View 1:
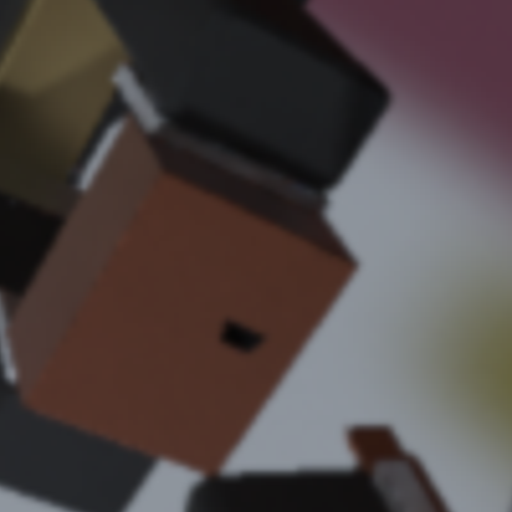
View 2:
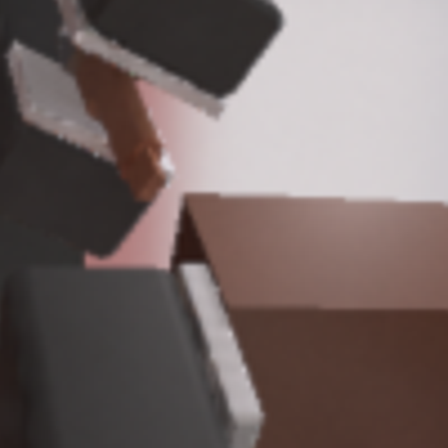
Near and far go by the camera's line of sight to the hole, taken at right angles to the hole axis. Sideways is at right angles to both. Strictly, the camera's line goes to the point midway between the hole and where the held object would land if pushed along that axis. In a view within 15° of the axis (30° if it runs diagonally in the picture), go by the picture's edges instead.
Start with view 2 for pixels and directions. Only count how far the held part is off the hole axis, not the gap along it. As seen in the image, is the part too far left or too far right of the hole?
Too far left

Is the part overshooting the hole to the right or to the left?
left
